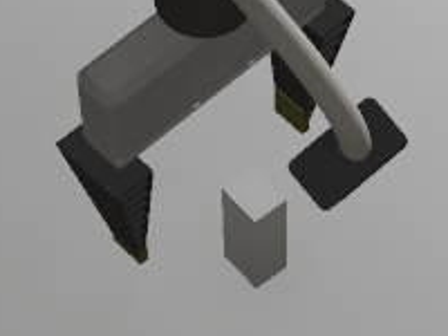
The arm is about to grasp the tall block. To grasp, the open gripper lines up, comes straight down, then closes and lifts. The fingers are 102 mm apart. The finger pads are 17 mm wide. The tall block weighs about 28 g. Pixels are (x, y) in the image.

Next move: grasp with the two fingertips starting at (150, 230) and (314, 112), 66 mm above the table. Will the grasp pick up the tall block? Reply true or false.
false
